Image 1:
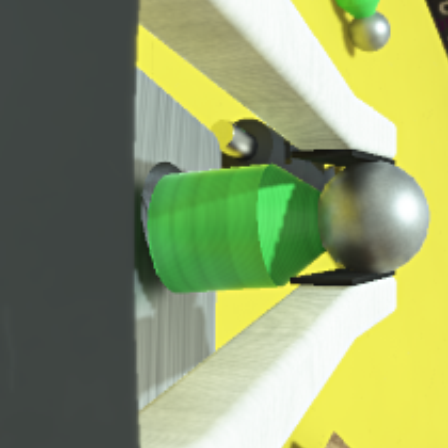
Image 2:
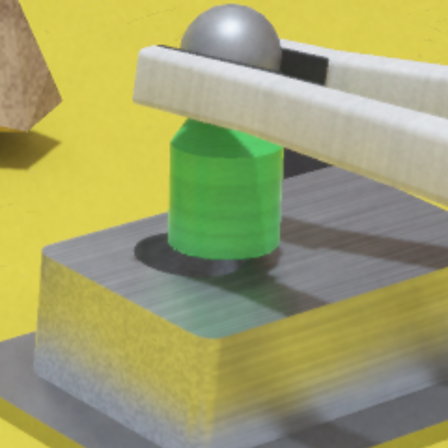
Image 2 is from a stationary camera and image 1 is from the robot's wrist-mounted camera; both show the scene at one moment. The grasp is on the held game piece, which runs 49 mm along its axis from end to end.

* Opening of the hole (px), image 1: (172, 218)
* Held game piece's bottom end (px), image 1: (172, 234)
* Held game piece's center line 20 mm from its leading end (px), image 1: (270, 225)
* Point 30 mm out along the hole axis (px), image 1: (311, 197)
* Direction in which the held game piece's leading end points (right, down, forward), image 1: [-0.98, 0.08, 0.16]
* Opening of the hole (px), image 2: (189, 254)
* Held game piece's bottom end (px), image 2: (223, 243)
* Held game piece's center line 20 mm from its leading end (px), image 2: (226, 148)
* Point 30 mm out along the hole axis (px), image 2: (202, 117)
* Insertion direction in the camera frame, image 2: [-0.03, 0.88, 0.48]
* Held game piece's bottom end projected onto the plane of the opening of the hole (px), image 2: (222, 256)
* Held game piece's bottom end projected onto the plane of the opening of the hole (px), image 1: (159, 235)
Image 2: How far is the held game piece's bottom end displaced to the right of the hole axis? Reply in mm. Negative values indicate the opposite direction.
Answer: 7
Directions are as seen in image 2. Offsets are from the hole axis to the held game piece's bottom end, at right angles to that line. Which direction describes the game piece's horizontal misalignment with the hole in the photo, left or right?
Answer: Right
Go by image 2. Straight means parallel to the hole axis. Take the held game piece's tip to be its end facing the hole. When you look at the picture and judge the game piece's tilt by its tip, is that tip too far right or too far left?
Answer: The tip is too far right.
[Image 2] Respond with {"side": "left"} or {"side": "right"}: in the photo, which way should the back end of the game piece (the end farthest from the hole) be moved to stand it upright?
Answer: {"side": "right"}
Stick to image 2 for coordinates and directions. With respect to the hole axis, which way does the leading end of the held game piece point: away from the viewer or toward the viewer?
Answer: Toward
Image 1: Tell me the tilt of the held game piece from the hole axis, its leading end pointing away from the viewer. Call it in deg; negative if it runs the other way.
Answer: -5
